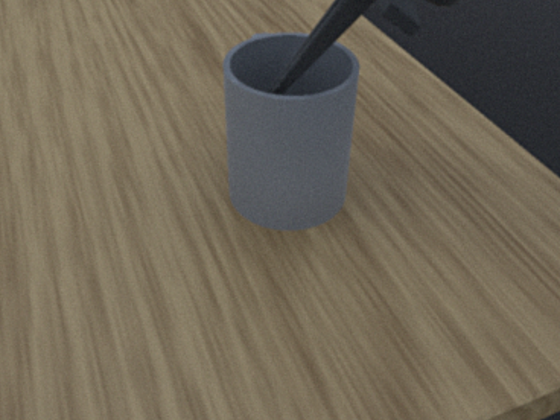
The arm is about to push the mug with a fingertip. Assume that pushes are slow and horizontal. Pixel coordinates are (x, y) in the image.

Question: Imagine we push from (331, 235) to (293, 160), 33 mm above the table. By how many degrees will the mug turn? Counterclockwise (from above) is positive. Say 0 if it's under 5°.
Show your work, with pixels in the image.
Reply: In the image, it goes mostly up.
The center of mass is at (285, 134). Projected to the push's height, it's at (285, 142).
The push's line passes through the center of mass.
Pushing up, through the center of mass, slides it with almost no turn.
Answer: 0
